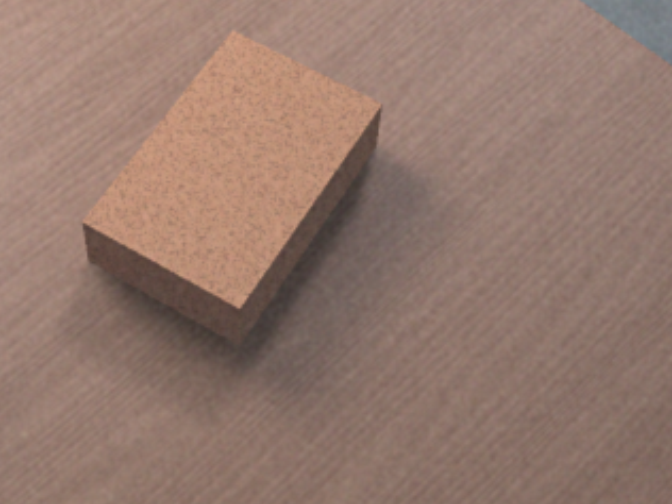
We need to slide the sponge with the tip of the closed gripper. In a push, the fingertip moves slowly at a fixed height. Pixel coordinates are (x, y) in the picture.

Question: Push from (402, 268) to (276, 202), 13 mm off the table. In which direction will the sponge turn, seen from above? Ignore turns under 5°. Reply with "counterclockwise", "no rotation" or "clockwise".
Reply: no rotation
